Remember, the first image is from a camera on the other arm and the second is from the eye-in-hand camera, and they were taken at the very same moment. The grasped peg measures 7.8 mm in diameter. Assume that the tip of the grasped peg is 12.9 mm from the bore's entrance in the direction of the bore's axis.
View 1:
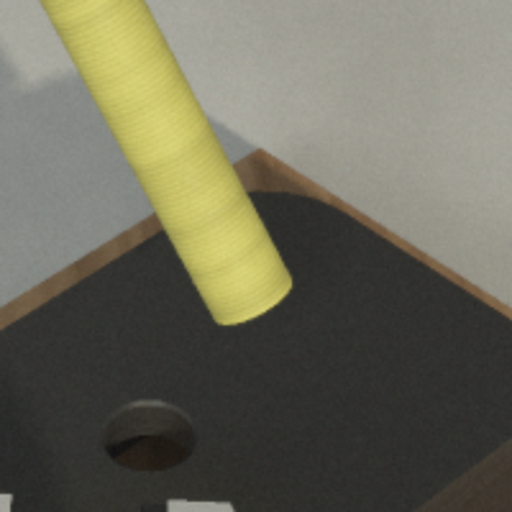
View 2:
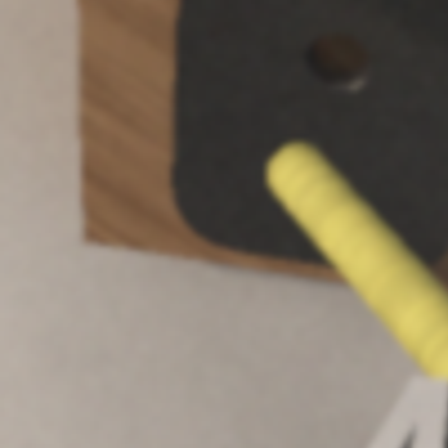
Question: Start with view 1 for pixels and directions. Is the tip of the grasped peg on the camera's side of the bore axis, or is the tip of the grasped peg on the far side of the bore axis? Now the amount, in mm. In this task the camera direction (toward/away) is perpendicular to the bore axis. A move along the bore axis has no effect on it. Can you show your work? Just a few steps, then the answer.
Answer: View 1: tip at [252, 299], bore at [148, 435]
View 2: tip at [295, 170], bore at [338, 61]
Let g be the gap along the axis, d the offset away from view 1's camera, and s the offset to the right in view 1
s ≈ 9.2 mm
In view 1 it looks 12.3 mm out along the axis: 0.69 g + 0.73 d - 0.03 s = 12.3
In view 2 it looks -1.5 mm across the axis (right is positive): 0.8 d - 0.6 s = -1.5
Solving: g = 12.9 mm, d = 5.0 mm
Answer: 5.0 mm to the far side

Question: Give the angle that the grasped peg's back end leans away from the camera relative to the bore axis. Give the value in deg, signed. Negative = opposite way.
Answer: +19

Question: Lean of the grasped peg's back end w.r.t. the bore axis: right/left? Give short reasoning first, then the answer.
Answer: Tip at [252, 299]
30 mm back along its center line: [96, 9]
If it were straight, that would be at [266, 21]
The difference has a component of 171.6 px left
At about 12.23 px/mm, that's 171.6 / 12.23 = 14.0 mm
Its back end leans asin(14.0 / 30) = 28° that way, so its tip points right
Answer: left
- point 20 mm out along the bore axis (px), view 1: [148, 276]
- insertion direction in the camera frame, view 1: [0.04, 0.68, 0.73]
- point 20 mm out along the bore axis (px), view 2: [315, 141]
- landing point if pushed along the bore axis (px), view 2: [310, 119]
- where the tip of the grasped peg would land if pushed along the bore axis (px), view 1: [247, 399]

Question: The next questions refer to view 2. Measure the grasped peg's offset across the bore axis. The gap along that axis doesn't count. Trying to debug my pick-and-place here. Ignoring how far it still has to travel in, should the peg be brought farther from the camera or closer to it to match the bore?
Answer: Closer

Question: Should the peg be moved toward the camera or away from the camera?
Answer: toward the camera
